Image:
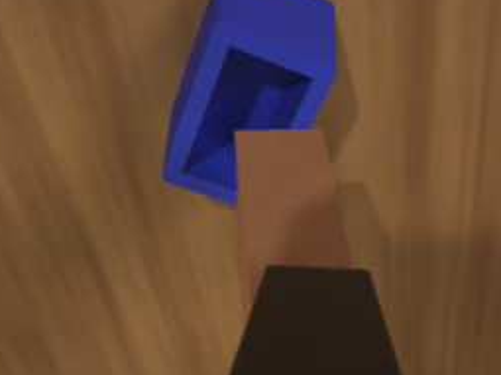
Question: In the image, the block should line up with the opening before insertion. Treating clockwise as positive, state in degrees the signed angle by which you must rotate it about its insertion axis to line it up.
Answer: +21°

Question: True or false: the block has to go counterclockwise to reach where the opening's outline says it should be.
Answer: False.

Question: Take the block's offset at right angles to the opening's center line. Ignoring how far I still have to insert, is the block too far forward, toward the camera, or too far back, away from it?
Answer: It's too far back.

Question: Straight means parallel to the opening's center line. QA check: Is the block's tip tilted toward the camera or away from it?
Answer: The tip is tilted 7° away from the camera.

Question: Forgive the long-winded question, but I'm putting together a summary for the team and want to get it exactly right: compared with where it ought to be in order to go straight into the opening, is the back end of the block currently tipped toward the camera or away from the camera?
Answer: Toward

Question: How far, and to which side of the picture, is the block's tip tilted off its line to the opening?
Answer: 5° to the left

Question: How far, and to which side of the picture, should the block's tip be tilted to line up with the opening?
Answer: 5° to the right

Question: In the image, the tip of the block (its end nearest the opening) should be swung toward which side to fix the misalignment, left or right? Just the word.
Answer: right

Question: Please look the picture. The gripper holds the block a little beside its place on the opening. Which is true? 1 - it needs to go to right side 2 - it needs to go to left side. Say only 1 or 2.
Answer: 2
